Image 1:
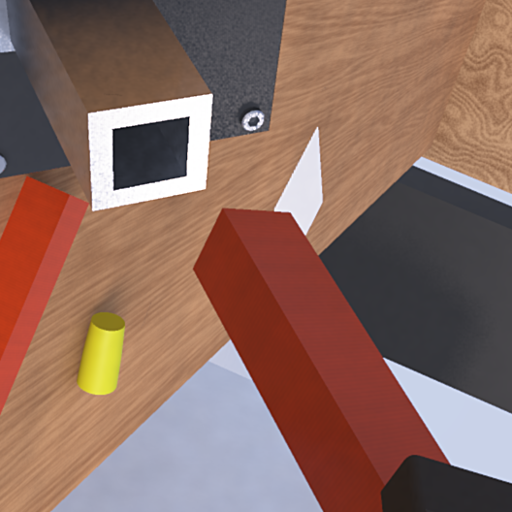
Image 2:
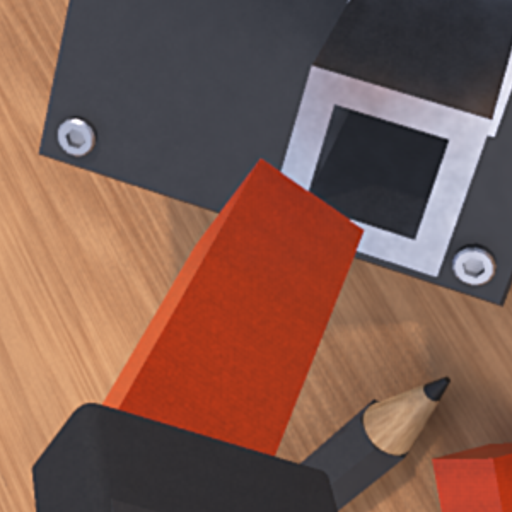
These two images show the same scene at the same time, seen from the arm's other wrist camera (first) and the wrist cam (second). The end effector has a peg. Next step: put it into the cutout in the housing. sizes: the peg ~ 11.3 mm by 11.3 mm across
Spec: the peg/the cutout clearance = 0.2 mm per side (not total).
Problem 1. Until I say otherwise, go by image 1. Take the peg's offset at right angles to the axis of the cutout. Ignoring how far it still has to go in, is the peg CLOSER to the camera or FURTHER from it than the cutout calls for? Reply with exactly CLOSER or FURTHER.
FURTHER

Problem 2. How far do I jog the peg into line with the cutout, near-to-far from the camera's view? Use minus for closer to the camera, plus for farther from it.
-2.7 mm

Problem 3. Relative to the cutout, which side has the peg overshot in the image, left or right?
Right

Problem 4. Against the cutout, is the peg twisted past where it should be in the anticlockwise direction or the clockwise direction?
clockwise
